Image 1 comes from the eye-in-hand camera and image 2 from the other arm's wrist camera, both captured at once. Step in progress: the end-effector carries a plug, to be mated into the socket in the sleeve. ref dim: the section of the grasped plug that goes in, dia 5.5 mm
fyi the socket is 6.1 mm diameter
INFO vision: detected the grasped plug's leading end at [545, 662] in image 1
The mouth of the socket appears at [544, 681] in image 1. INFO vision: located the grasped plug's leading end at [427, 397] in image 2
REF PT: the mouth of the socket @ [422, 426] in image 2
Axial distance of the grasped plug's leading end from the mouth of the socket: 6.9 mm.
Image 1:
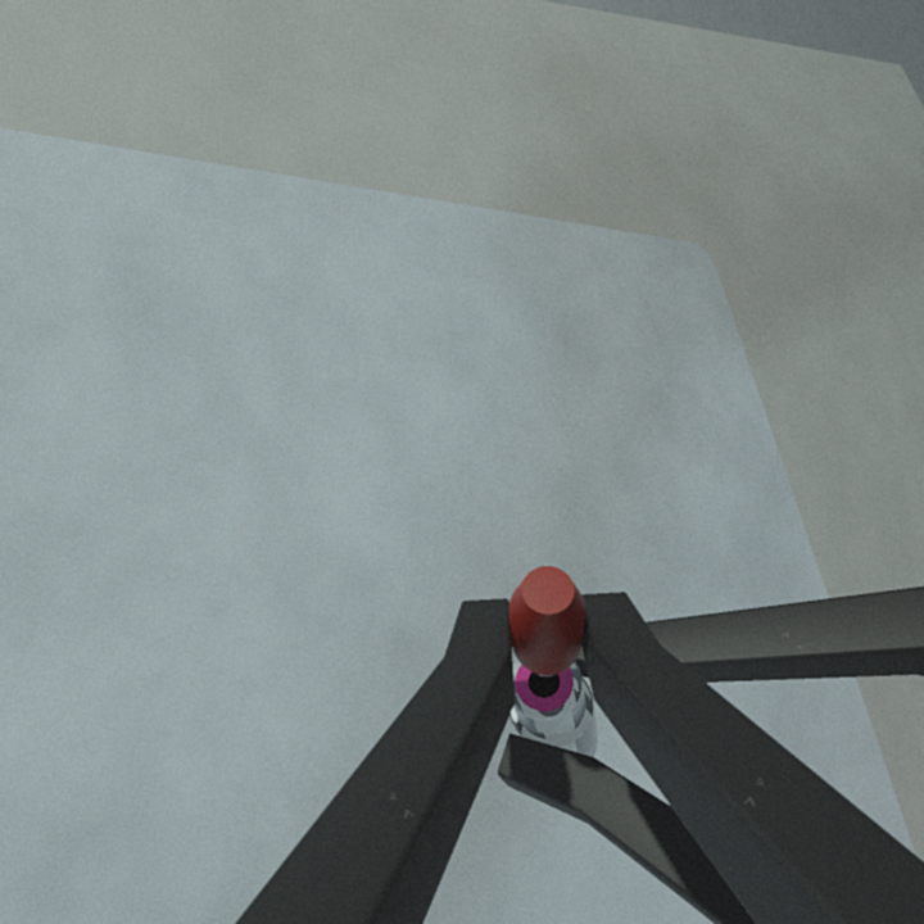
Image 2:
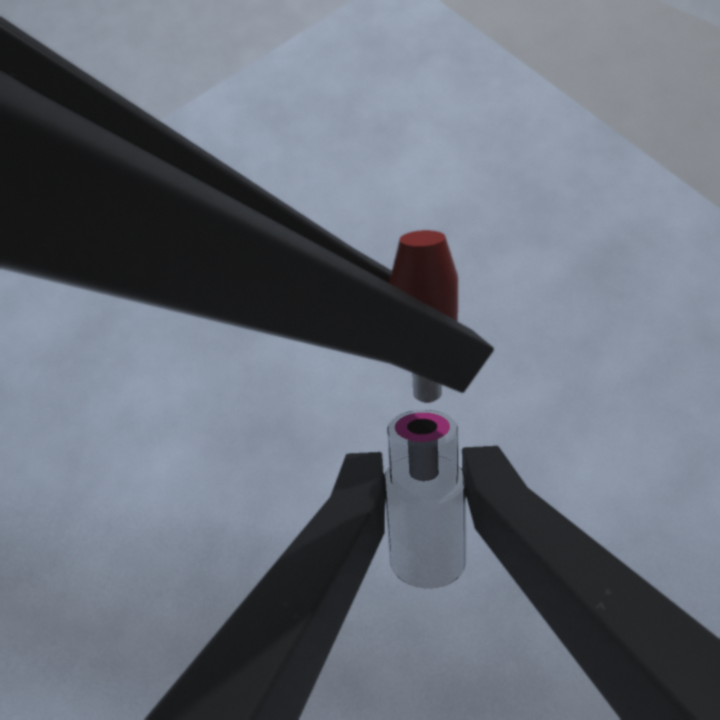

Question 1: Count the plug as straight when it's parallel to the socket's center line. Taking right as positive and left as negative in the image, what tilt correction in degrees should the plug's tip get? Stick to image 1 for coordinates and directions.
5°
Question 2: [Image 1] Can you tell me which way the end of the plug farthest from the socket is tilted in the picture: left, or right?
Right
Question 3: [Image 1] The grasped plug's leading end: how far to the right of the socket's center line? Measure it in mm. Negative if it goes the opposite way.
1.2
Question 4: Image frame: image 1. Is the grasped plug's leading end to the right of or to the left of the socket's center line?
Right
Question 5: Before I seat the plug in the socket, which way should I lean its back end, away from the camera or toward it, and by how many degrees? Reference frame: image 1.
Away from the camera, by 4 degrees.
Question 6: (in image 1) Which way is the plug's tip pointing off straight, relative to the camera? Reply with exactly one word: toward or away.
away
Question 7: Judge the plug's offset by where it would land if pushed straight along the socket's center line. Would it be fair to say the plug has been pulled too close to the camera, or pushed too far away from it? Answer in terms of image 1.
pushed
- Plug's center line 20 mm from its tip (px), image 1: [546, 620]
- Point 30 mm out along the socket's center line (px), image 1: [524, 613]
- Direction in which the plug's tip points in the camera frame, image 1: [0.08, 0.56, 0.82]
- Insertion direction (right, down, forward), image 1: [0.19, 0.59, 0.79]
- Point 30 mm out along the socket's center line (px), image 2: [416, 280]
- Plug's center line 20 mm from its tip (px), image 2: [424, 303]
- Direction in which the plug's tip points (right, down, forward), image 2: [0.09, 0.85, 0.52]
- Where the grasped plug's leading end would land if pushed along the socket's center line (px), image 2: [428, 427]
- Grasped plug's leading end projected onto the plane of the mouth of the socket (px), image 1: [549, 676]
